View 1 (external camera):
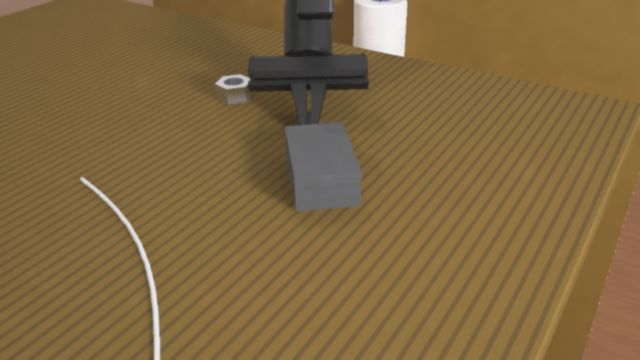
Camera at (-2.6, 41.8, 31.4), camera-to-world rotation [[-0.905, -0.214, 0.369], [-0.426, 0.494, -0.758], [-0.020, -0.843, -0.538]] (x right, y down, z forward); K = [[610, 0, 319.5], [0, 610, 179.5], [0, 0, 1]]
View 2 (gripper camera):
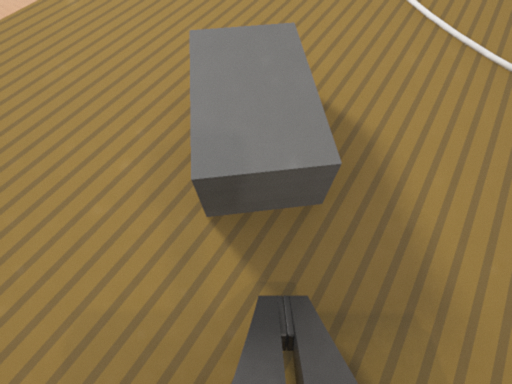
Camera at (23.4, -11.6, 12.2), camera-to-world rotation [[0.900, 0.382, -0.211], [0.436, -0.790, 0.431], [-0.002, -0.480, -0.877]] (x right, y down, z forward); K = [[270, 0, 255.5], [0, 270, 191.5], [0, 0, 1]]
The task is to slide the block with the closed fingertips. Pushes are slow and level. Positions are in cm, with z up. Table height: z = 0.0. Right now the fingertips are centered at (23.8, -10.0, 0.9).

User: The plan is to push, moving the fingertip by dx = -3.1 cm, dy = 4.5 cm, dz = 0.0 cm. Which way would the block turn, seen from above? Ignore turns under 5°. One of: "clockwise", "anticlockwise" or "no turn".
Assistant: no turn
